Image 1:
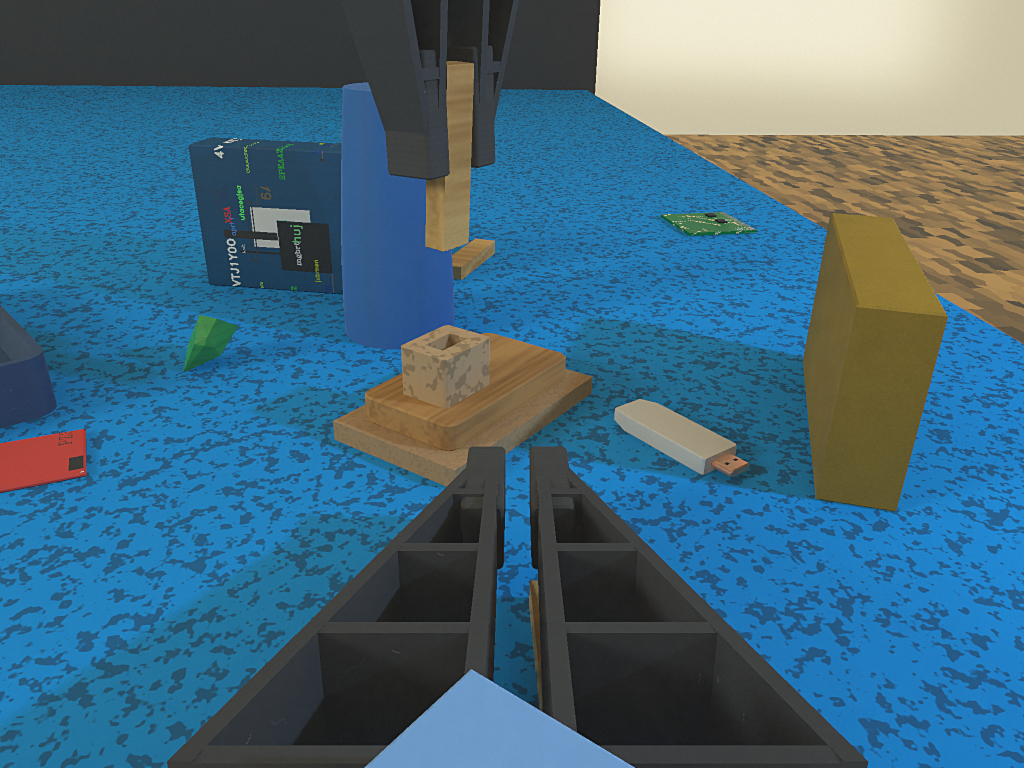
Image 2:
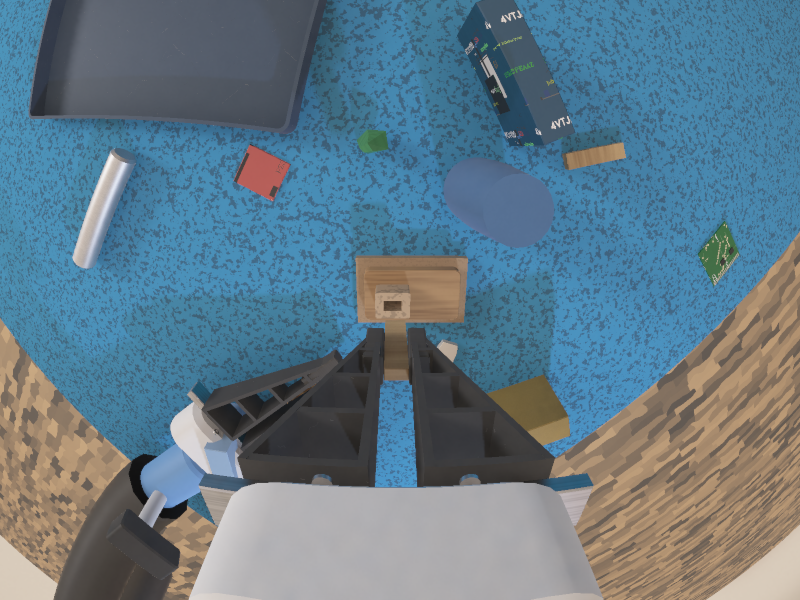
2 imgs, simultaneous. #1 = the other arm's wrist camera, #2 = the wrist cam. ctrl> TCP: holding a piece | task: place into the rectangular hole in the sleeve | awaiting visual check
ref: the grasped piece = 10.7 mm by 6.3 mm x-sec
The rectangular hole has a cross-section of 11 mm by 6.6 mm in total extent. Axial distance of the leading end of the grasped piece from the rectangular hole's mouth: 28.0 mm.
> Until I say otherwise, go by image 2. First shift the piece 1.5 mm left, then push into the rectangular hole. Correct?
No. Tilt the piece's back end 2° to the near side, pivoting on its tip. Then make that move, and push it straight in.
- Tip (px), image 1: (447, 245)
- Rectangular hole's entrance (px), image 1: (446, 341)
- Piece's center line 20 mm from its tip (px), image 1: (448, 171)
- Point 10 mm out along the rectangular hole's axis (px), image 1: (445, 308)
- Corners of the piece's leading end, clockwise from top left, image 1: (425, 246), (450, 238), (468, 243), (443, 252)
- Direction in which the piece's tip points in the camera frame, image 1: [-0.06, 0.89, 0.45]
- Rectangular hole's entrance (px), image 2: (392, 305)
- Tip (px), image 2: (395, 325)
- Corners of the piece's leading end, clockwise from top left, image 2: (385, 320), (405, 320), (405, 330), (385, 330)
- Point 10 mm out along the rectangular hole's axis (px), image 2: (392, 312)
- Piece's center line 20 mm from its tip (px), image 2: (395, 344)
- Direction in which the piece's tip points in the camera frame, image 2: [-0.01, -0.40, 0.92]
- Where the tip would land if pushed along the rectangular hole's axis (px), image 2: (395, 305)
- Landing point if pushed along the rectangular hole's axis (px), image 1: (448, 340)
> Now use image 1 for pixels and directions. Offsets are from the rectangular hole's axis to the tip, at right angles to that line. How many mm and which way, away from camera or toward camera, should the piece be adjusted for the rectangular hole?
1.3 mm toward the camera.
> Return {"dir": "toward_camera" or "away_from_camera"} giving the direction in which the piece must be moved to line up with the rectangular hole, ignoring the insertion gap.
{"dir": "toward_camera"}
